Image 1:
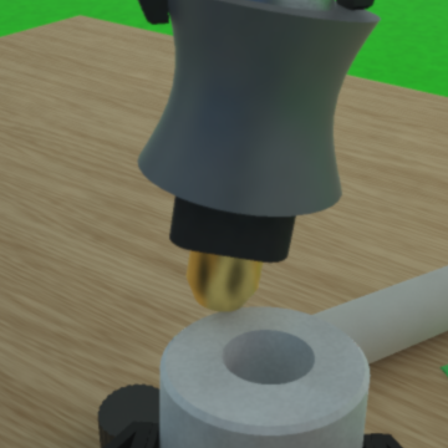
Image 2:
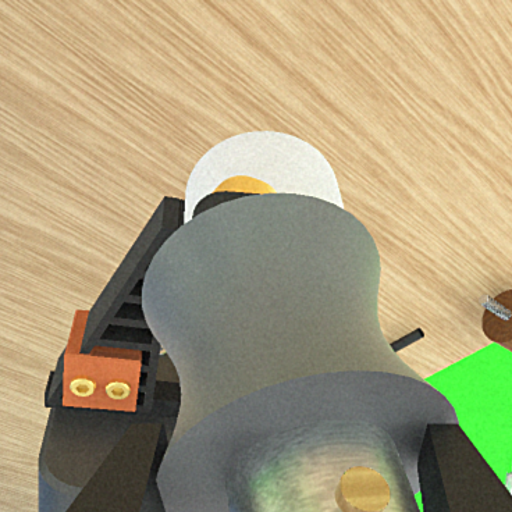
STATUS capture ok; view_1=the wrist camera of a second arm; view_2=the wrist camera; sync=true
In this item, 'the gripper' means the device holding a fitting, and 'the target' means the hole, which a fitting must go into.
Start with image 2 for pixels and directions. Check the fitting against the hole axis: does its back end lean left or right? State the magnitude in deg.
6.7° right
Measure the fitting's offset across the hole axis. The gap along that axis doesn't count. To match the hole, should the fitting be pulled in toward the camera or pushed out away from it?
Pushed out
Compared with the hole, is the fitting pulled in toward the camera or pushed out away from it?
Pulled in
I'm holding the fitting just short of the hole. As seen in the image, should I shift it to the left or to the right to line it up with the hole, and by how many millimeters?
To the right, 5.0 mm
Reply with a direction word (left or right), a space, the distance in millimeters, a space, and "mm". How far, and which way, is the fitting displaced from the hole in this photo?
left 5.0 mm
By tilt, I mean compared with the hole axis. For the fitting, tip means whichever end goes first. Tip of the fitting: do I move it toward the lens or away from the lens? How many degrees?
Away from the lens, 2.3°
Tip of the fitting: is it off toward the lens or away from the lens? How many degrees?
Toward the lens, 2.3°
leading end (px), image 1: [219, 297]
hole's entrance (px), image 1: [268, 355]
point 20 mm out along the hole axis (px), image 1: [274, 243]
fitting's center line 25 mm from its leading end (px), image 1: [241, 170]
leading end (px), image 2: [239, 198]
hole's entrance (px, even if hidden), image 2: [272, 266]
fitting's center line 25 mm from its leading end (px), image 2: [265, 296]
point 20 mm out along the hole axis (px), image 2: [280, 340]
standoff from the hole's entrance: 1.6 mm
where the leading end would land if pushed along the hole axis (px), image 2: [239, 193]
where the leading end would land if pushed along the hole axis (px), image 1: [219, 305]
